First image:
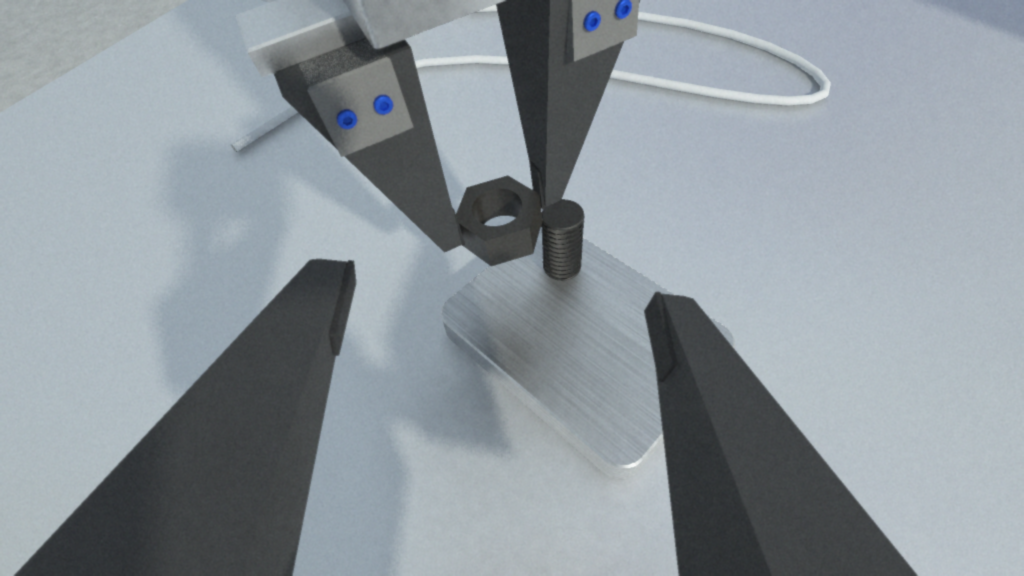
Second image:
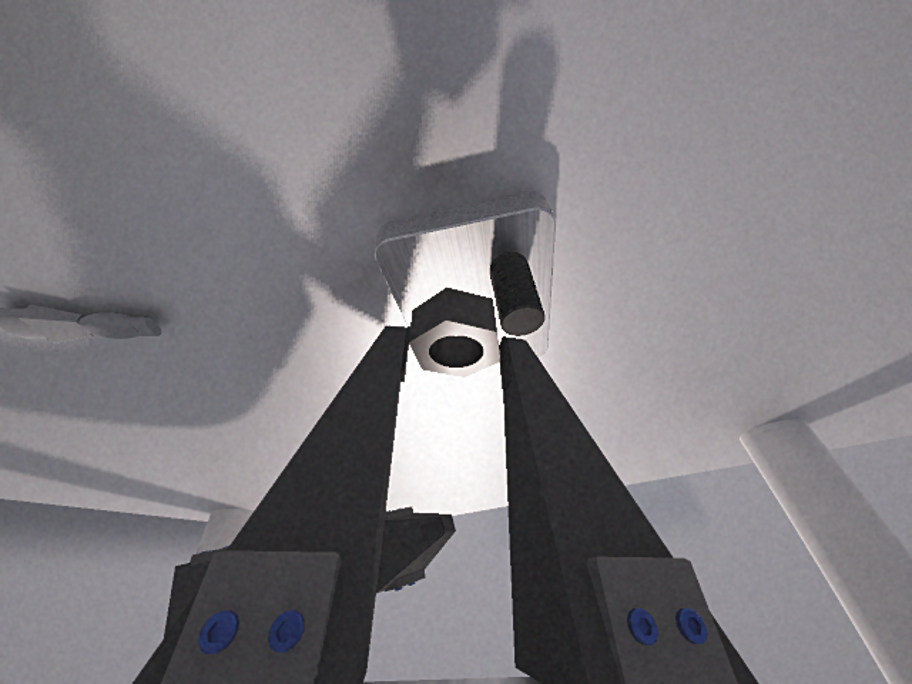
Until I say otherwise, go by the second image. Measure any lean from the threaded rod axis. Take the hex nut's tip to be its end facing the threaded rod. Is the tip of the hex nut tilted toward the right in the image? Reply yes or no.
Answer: yes
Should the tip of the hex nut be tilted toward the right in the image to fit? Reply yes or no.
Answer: no
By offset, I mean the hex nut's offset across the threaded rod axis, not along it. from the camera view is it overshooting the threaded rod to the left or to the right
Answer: to the left
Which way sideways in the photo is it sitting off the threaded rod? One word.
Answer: left
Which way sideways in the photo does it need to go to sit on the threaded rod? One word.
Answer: right
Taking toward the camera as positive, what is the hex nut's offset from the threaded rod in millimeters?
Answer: 9.1 mm
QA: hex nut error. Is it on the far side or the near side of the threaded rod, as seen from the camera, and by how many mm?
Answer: Near side, 9.1 mm
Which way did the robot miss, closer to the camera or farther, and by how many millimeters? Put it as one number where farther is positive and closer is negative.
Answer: -9.1 mm
